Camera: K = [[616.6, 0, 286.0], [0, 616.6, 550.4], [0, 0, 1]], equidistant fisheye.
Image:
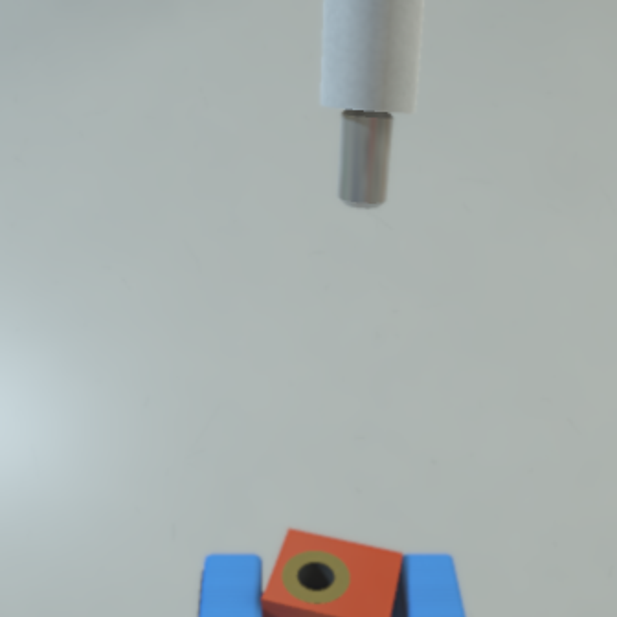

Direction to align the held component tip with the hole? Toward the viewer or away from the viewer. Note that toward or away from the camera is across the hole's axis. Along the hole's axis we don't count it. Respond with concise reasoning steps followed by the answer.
Leading end at x=361, y=204, hole at x=315, y=576
Gap along the axis ≈ 56.5 mm
Pushed straight in, it lands at x=328, y=552
Its miss has a component of 24.7 px away from the viewer
Scale that way ≈ 4.71 px/mm
Offset = 24.7 / 4.71 = 5.2 mm
Answer: toward
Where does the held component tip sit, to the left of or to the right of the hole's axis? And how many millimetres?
right, 1.5 mm
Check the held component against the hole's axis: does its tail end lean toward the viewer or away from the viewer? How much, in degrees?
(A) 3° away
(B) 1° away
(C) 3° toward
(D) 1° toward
A
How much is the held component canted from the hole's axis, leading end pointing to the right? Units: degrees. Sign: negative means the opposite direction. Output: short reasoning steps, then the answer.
Leading end at x=361, y=204
20 mm back along its center line: x=372, y=26
If it were straight, that would be at x=374, y=26
The difference has a component of 2.3 px to the left
At about 10.31 px/mm, that's 2.3 / 10.31 = 0.2 mm
Its tail end leans asin(0.2 / 20) = 1° that way, so its leading end points to the right
Answer: 1
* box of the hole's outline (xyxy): [297, 561, 334, 591]
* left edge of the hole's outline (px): x=297, y=574
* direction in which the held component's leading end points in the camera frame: [-0.02, 0.70, 0.71]
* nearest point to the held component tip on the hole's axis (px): x=345, y=216
